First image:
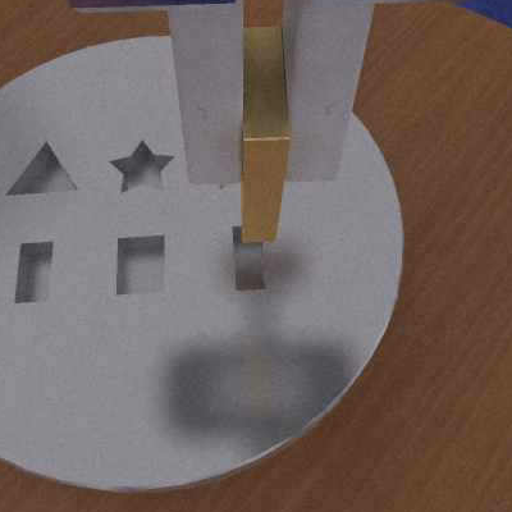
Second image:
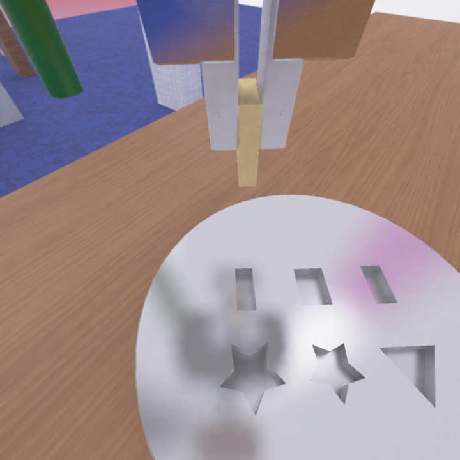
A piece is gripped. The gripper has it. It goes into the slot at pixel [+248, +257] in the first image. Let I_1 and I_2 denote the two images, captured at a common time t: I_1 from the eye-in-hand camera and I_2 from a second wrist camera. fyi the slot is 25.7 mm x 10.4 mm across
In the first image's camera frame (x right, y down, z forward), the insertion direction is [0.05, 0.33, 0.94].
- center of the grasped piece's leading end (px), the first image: (256, 196)
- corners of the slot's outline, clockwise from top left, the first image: (232, 226), (260, 224), (266, 288), (235, 290)
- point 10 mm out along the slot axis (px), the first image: (248, 242)
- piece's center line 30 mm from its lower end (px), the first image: (263, 82)
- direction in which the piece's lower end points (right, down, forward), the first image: [0.02, 0.30, 0.95]
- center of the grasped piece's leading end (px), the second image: (246, 169)
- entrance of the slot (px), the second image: (245, 288)
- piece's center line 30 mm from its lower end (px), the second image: (247, 91)
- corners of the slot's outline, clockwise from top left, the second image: (234, 268), (252, 268), (256, 310), (237, 311)
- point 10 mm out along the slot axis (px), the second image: (246, 279)
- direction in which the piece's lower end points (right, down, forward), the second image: [0.02, 0.66, 0.75]
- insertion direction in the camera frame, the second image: [-0.01, 0.63, 0.77]
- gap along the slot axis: 65 mm
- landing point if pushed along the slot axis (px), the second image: (240, 255)
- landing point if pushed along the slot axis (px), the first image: (256, 314)
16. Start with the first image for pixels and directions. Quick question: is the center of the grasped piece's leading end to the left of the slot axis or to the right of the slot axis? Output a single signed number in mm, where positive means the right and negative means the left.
2
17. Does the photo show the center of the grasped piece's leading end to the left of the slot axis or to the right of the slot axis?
right
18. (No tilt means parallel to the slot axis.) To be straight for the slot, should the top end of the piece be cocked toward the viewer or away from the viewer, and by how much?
Away from the viewer, 2°
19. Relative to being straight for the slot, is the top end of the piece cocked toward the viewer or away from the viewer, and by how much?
Toward the viewer, 2°
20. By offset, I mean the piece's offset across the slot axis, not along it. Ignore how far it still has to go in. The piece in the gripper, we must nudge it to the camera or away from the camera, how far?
Away from the camera, 22 mm.
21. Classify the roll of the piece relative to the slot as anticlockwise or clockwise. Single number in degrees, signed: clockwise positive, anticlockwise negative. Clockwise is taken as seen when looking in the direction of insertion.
2
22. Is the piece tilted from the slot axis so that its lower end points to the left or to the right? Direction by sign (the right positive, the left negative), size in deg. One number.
-2
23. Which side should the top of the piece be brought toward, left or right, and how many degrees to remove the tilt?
Left, 2°
